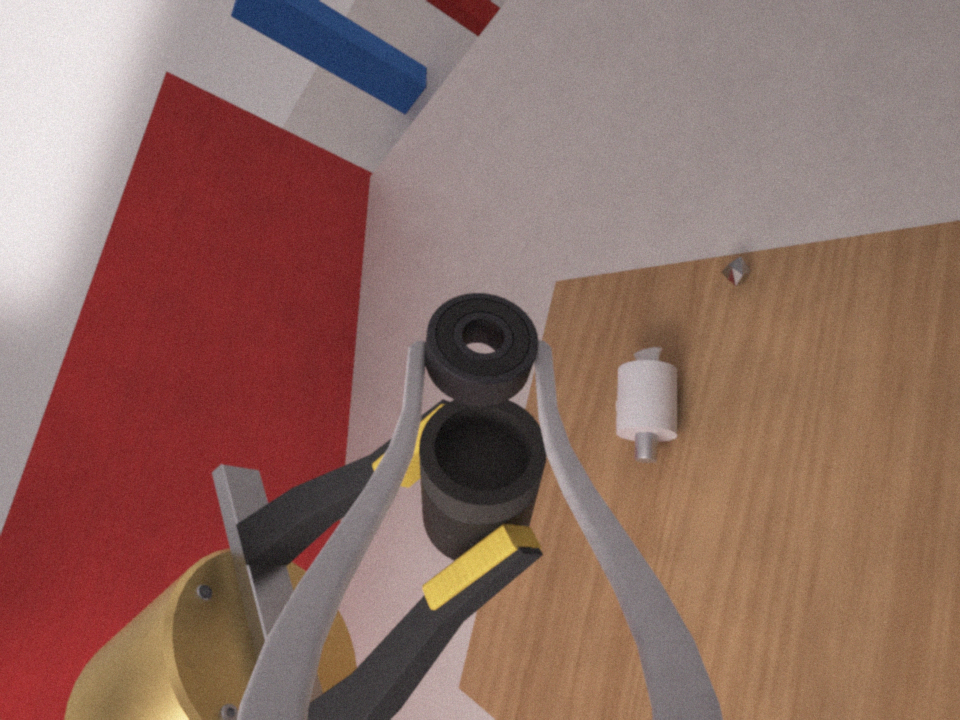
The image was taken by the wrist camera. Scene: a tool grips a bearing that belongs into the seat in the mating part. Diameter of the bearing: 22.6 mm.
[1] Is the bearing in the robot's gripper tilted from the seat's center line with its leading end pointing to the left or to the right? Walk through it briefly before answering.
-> Leading end at (478, 359)
10 mm back along its center line: (484, 331)
If it were straight, that would be at (480, 327)
The difference has a component of 3.8 px to the right
At about 5.05 px/mm, that's 3.8 / 5.05 = 0.8 mm
Its rear end leans asin(0.8 / 10) = 5° that way, so its leading end points to the left
Answer: left

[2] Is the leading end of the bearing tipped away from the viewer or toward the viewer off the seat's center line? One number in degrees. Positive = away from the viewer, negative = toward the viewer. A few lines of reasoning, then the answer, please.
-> If it were straight, the bearing would be seen about 39° from end-on
It's seen about 35° from end-on
Its rear end leans 39 - 35 = 4° toward the viewer, so its leading end points away from the viewer
Answer: 4

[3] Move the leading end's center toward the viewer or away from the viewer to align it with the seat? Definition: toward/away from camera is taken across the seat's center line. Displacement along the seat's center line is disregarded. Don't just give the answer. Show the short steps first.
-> Leading end at (478, 359), seat at (483, 446)
Gap along the axis ≈ 28.2 mm
Pushed straight in, it lands at (473, 431)
Its miss has a component of 14.0 px away from the viewer
Scale that way ≈ 3.52 px/mm
Offset = 14.0 / 3.52 = 4.0 mm
Answer: toward

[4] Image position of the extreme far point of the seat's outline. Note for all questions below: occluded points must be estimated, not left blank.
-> (486, 406)

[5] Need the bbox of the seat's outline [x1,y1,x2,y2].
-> [434, 406, 531, 490]

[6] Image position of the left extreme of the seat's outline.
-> (434, 442)

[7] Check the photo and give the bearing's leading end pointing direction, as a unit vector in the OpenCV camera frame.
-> [-0.12, 0.55, 0.82]

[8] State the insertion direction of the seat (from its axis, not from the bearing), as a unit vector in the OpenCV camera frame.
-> [-0.05, 0.63, 0.78]

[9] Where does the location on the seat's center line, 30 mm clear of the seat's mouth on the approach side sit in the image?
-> (490, 370)
